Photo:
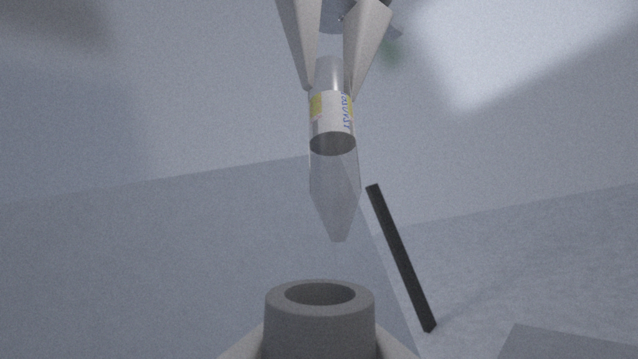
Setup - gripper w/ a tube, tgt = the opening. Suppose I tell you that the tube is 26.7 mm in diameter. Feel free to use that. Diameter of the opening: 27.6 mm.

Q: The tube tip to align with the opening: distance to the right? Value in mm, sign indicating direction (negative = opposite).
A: -7.8
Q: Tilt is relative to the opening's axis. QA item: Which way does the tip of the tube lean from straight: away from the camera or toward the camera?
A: The tip leans 9.2° toward the camera.
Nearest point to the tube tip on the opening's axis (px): (320, 244)
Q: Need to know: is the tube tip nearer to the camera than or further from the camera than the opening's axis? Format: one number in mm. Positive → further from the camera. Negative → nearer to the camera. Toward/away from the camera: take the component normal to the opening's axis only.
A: +14.7
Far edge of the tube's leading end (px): (338, 242)
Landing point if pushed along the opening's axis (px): (338, 282)
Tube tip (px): (338, 241)
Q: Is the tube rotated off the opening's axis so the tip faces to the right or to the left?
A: Right
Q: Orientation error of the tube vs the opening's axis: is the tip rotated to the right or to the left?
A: Right
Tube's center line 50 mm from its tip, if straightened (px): (338, 141)
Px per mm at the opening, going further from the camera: 0.8
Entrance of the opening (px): (320, 292)
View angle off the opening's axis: 73.5°
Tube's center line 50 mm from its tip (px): (332, 148)
